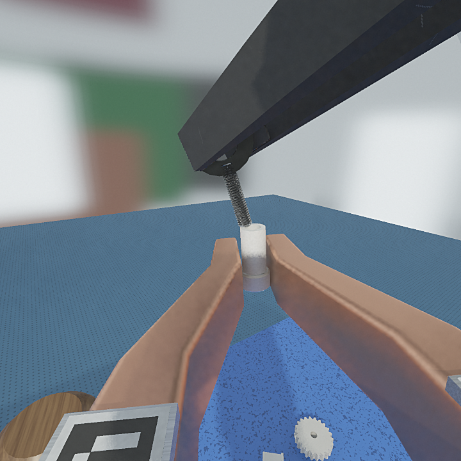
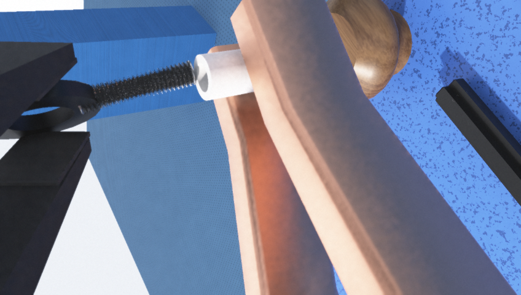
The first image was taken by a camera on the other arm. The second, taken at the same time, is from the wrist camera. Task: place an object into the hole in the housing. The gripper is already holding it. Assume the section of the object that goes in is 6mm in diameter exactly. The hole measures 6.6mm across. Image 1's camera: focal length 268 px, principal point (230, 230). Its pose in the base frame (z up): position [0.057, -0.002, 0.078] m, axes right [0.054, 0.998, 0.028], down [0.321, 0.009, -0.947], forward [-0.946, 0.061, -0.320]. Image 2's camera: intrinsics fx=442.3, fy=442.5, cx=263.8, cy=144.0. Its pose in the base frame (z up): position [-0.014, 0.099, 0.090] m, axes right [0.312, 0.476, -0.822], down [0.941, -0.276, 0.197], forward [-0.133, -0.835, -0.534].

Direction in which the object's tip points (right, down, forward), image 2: [0.93, -0.28, 0.23]
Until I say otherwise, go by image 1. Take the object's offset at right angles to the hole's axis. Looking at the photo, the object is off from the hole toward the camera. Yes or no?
No
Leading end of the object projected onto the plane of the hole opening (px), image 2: (196, 72)
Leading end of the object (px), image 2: (192, 72)
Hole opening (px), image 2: (202, 77)
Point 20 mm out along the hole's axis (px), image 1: (250, 177)
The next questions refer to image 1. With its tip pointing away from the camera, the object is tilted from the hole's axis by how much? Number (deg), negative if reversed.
2
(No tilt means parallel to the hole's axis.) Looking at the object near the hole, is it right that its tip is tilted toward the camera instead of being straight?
No
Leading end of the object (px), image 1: (245, 224)
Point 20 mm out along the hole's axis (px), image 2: (111, 92)
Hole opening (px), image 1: (252, 227)
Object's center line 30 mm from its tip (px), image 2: (57, 106)
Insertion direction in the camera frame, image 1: [0.06, 0.95, 0.32]
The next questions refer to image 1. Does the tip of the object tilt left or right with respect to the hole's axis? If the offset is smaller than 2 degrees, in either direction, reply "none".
Right
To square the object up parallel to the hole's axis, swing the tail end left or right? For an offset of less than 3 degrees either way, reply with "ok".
Right
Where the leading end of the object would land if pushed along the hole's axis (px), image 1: (245, 225)
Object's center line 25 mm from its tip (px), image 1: (226, 165)
